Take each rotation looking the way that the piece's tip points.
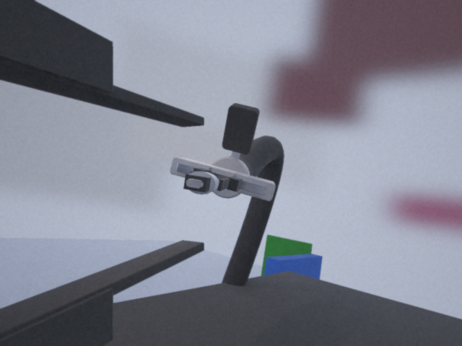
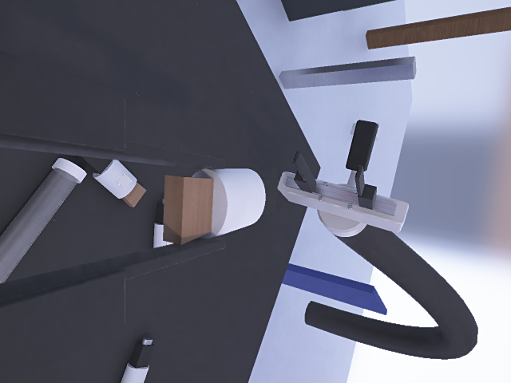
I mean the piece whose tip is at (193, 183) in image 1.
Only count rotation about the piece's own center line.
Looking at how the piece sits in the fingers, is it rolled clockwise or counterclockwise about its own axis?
clockwise
